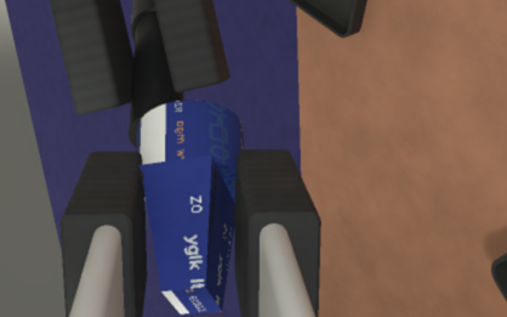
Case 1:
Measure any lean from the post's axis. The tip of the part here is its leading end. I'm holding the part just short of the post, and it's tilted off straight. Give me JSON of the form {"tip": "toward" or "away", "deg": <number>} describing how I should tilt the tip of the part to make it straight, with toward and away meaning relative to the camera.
{"tip": "away", "deg": 15.4}
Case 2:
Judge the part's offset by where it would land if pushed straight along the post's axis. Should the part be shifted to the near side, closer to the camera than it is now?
No
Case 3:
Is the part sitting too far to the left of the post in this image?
No
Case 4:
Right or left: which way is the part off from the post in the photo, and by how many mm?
Right, 6.8 mm
